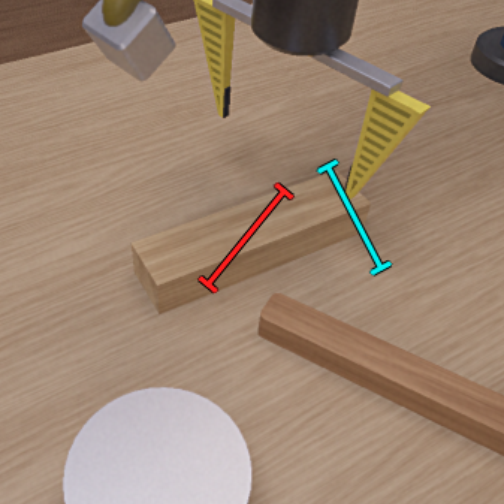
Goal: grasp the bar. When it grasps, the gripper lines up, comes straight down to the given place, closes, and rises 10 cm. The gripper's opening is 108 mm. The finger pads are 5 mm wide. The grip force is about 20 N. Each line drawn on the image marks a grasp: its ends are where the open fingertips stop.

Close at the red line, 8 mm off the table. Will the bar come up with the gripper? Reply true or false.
false
